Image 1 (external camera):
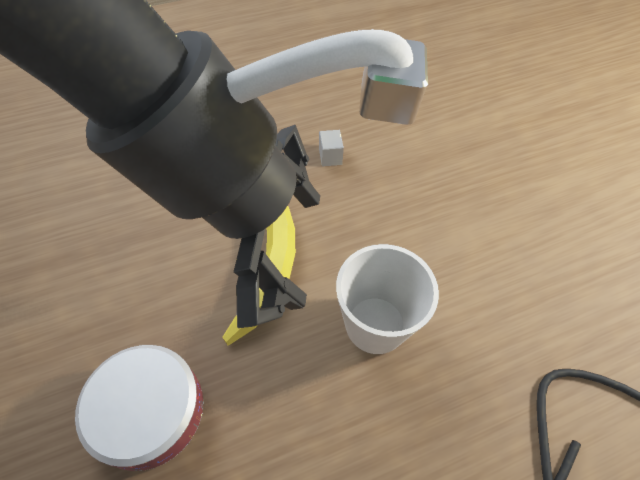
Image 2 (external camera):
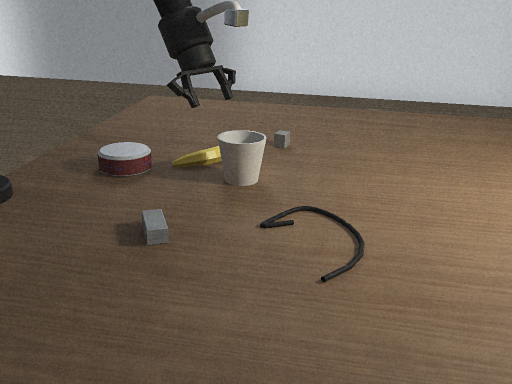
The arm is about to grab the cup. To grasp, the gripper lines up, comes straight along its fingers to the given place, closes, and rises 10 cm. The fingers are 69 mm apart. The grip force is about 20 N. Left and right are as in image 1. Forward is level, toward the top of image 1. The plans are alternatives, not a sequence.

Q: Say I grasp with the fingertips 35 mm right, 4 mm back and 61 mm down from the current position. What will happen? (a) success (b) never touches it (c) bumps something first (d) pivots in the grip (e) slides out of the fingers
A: e

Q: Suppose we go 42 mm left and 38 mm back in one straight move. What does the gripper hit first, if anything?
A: Nothing
